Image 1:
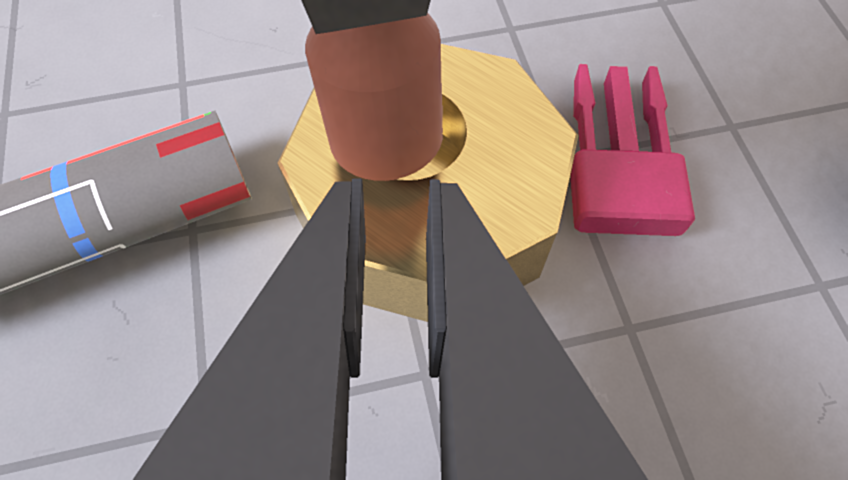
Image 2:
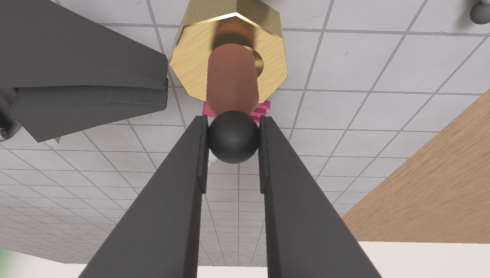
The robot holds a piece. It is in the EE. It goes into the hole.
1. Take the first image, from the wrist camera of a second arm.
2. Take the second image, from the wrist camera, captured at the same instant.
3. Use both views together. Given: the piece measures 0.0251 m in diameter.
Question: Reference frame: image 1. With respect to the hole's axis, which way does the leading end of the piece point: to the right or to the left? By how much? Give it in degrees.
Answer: right, 2.1°
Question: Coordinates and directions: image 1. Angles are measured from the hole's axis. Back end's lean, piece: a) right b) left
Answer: b
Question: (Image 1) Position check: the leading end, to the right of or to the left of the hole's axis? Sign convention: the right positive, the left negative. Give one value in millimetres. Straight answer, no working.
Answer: -5.1
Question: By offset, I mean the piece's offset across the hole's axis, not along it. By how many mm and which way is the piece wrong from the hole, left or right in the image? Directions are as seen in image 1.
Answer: 5.1 mm left
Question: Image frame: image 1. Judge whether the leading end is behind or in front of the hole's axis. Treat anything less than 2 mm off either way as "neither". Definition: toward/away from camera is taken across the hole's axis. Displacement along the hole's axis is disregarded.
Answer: in front
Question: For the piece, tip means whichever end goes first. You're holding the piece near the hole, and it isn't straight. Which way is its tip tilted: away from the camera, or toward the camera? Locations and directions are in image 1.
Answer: toward
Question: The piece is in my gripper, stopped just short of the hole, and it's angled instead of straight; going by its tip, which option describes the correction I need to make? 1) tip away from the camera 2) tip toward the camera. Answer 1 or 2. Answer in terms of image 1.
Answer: 1
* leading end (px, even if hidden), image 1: (385, 135)
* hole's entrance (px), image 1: (408, 130)
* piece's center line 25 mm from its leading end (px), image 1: (373, 48)
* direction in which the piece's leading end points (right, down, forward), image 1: [0.04, 0.51, 0.86]
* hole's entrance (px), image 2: (239, 66)
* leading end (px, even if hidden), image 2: (231, 63)
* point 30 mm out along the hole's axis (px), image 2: (238, 107)
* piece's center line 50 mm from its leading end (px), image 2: (233, 141)
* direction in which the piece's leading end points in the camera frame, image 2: [-0.05, -0.82, 0.57]
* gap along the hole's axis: 5.1 mm
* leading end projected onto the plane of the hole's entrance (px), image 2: (232, 57)
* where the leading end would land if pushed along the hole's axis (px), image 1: (387, 149)
